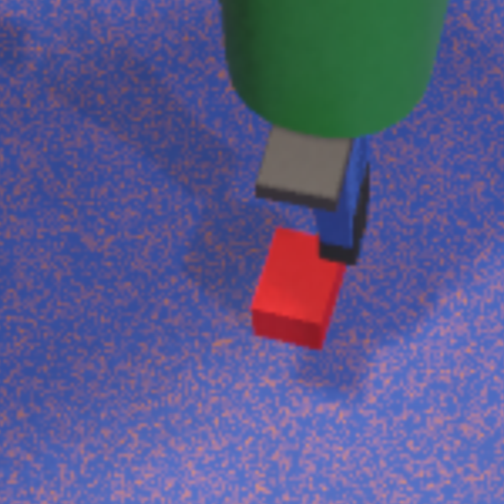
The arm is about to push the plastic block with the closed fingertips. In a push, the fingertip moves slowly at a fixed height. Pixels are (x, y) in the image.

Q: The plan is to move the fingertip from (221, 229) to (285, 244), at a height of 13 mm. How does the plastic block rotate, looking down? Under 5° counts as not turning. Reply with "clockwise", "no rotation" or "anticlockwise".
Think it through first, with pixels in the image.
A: In the image, it goes mostly right.
The center of mass is at (299, 289). Projected to the push's height, it's at (298, 281).
The push's line passes above the center of mass.
Pushing right, above the center of mass, turns it clockwise.
Answer: clockwise
